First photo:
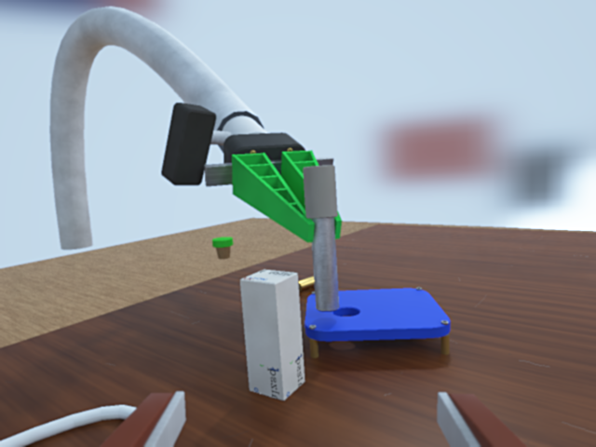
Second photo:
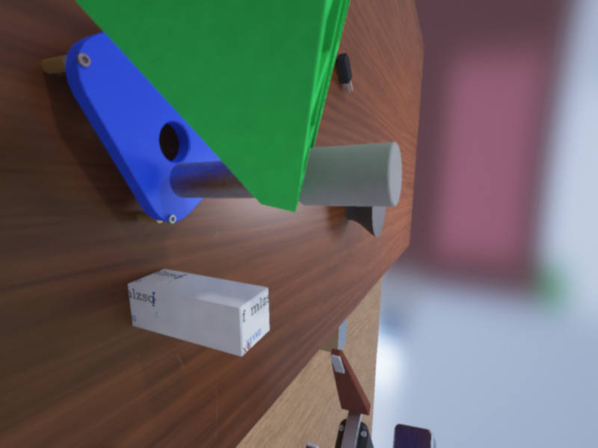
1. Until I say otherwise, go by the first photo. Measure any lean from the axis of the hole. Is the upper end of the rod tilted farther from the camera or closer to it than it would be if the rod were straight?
farther

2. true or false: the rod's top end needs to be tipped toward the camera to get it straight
true

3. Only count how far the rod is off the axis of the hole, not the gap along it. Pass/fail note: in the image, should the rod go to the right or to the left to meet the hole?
To the right

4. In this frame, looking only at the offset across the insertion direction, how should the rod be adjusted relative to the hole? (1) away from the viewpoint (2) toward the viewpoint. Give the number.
1

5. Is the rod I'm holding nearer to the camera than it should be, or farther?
It's nearer than it should be.

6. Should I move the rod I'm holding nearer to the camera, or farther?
I should move it farther.
